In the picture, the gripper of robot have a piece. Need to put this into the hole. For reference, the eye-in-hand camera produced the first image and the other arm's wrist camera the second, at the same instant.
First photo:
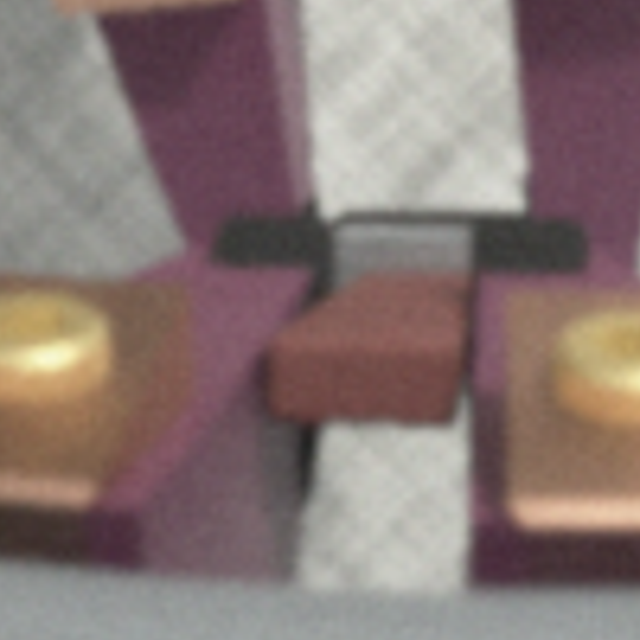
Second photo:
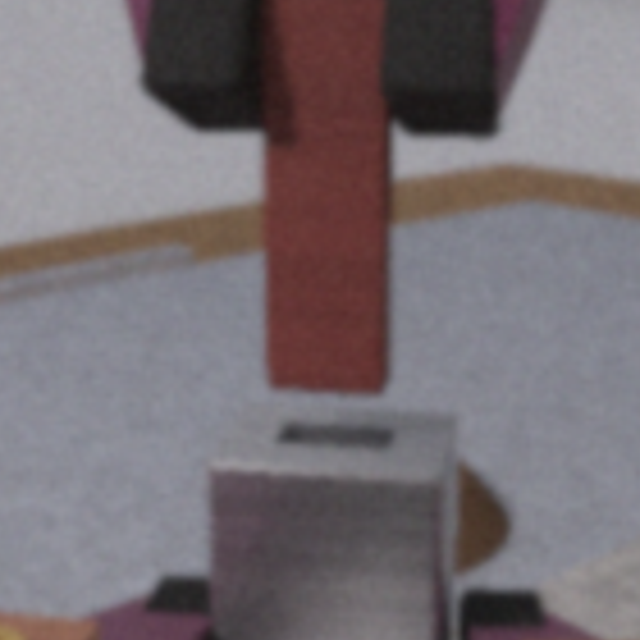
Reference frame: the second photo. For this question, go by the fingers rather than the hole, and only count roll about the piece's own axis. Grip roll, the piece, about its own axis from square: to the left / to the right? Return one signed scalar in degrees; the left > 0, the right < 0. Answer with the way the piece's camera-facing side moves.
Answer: 0

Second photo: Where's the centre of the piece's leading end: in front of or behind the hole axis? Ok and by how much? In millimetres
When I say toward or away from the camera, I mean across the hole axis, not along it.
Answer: 2.4 mm in front
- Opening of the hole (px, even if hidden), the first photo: (420, 319)
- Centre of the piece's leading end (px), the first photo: (419, 296)
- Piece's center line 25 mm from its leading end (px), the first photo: (400, 325)
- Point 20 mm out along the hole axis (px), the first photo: (408, 346)
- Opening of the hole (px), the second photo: (336, 436)
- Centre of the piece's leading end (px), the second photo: (328, 385)
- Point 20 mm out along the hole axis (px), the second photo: (335, 191)
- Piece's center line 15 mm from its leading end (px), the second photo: (328, 194)
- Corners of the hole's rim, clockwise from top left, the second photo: (285, 422), (397, 429), (389, 450), (273, 442)
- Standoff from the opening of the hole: 5.2 mm
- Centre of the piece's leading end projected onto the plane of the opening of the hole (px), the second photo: (329, 447)
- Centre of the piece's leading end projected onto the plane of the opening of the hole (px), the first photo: (421, 291)
